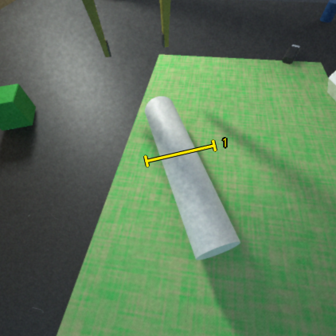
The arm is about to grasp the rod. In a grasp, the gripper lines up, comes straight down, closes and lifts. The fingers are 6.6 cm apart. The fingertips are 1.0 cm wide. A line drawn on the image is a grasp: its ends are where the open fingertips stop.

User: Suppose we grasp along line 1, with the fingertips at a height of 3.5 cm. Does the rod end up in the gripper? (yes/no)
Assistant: no
